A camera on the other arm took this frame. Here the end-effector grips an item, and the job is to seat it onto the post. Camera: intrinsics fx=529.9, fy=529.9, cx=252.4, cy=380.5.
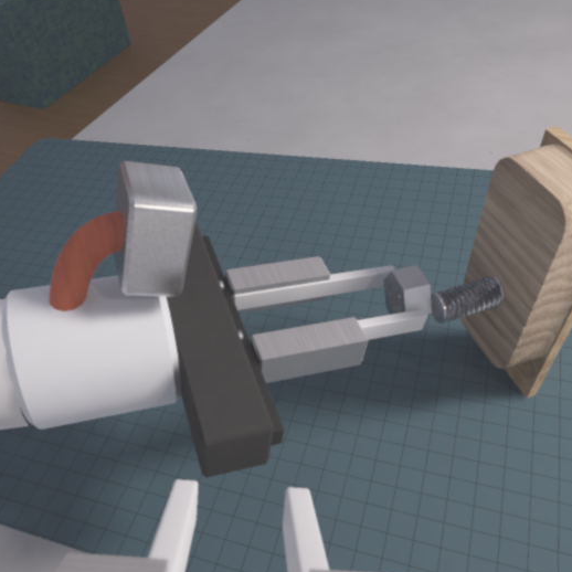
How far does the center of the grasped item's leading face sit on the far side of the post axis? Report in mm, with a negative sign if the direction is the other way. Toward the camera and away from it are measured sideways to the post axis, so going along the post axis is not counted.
11.6
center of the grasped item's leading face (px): (419, 293)
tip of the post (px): (436, 308)
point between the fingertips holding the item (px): (408, 296)
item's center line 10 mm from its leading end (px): (401, 297)
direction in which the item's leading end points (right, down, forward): [0.97, -0.24, 0.07]
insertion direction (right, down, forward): [0.95, -0.29, 0.08]
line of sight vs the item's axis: 67 degrees
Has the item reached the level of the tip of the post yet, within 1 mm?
yes
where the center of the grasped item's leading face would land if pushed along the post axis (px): (421, 292)
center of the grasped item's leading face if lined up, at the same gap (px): (434, 309)
